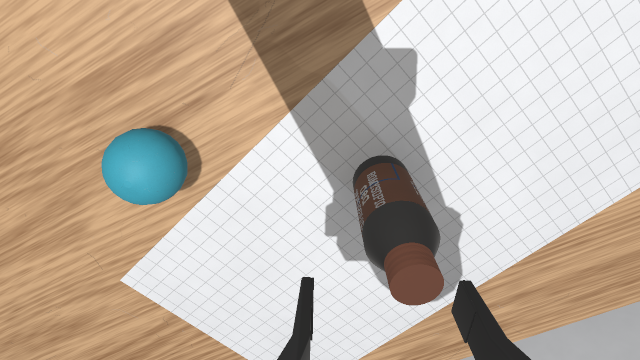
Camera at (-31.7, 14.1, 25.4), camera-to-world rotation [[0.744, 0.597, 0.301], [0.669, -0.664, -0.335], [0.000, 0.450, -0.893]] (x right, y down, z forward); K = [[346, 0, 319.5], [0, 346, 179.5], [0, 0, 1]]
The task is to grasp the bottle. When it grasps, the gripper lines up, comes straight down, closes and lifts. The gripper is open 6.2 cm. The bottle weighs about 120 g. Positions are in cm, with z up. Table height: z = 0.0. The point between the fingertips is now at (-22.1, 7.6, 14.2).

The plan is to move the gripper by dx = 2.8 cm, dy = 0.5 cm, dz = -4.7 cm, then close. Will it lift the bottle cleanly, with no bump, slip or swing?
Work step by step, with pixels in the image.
Open fingertips: (356, 252) and (462, 254)
Their height above the table: 9.5 cm
Way in: clear.
The fingers overlap it by 2.5 cm from their tips.
Width at the pads: 3.2 cm
Once gripped, the pads press on it about 30° from head-on.
Weight: about 120 g
Center of mass: (392, 214), 0.1 cm horizontally from the middle of where it's gripped
The pads can hold that.
Answer: Yes

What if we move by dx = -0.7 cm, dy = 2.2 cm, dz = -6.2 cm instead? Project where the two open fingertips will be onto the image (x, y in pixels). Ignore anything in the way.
(332, 185) and (441, 187)

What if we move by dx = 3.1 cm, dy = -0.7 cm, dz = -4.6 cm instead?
(346, 267) and (451, 269)

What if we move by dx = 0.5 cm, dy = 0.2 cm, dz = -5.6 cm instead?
(323, 224) and (429, 227)

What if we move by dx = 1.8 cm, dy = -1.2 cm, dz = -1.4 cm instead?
(325, 304) and (448, 306)

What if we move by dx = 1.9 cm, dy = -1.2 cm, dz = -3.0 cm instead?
(326, 281) and (440, 284)

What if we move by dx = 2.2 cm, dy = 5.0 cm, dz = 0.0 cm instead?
(435, 251) and (586, 254)

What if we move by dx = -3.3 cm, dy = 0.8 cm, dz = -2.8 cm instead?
(272, 204) and (403, 207)

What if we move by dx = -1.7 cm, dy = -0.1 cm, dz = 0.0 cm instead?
(282, 274) and (428, 277)
